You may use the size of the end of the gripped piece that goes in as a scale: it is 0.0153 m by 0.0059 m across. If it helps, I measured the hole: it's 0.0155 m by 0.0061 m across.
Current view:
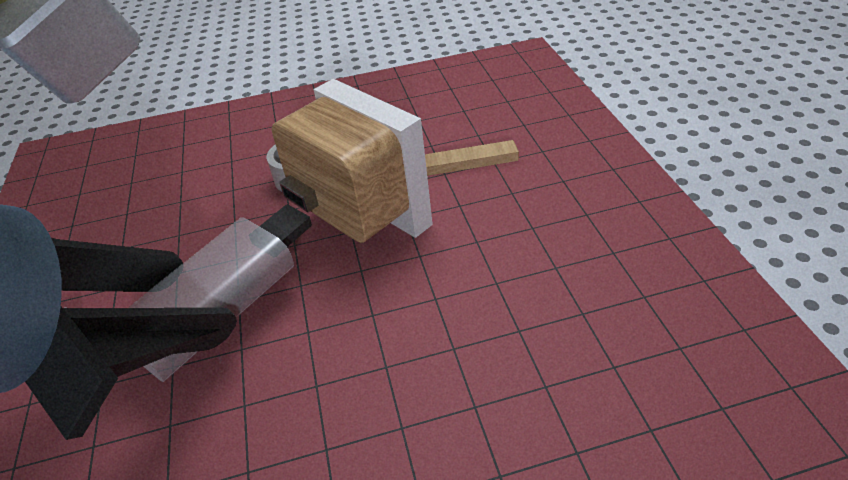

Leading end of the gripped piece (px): (299, 214)
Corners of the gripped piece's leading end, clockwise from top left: (287, 204), (309, 216), (311, 224), (290, 212)
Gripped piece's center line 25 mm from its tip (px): (260, 247)
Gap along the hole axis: 0.0030 m
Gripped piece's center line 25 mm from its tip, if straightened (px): (256, 243)
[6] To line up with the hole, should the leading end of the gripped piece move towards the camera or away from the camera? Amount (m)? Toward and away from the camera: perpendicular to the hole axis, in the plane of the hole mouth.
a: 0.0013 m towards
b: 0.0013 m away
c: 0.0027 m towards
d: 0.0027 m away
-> d
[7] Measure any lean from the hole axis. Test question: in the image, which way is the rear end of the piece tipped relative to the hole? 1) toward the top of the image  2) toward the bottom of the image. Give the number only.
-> 2
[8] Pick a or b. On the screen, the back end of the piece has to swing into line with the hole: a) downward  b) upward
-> b
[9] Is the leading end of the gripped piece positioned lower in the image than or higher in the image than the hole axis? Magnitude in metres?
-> 0.0083 m lower
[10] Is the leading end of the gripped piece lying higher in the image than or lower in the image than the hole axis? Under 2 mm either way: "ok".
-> Lower
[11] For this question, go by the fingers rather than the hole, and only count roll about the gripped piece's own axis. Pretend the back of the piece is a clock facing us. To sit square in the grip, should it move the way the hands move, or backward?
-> It should move the way the hands move, 8°.
